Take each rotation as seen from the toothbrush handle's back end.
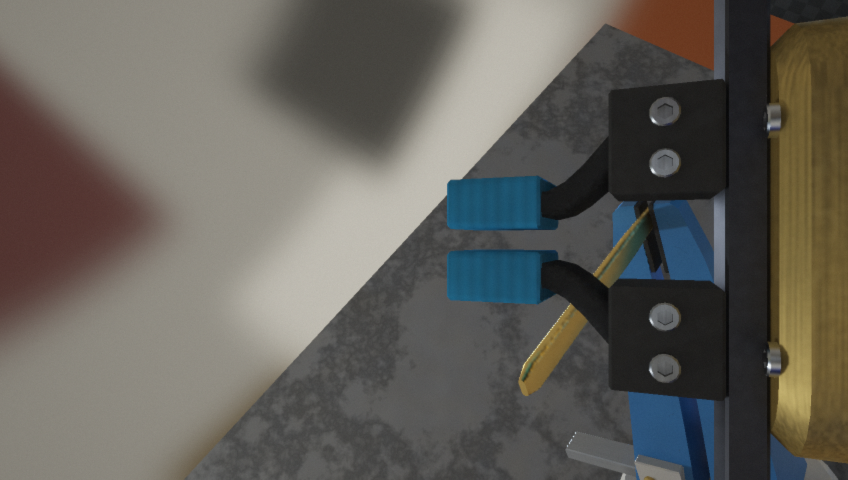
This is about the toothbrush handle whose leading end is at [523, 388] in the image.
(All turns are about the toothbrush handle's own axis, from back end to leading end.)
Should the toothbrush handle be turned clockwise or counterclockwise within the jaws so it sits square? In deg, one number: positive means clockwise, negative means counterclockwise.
5

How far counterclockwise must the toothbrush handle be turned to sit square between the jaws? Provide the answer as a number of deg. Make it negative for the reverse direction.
-5
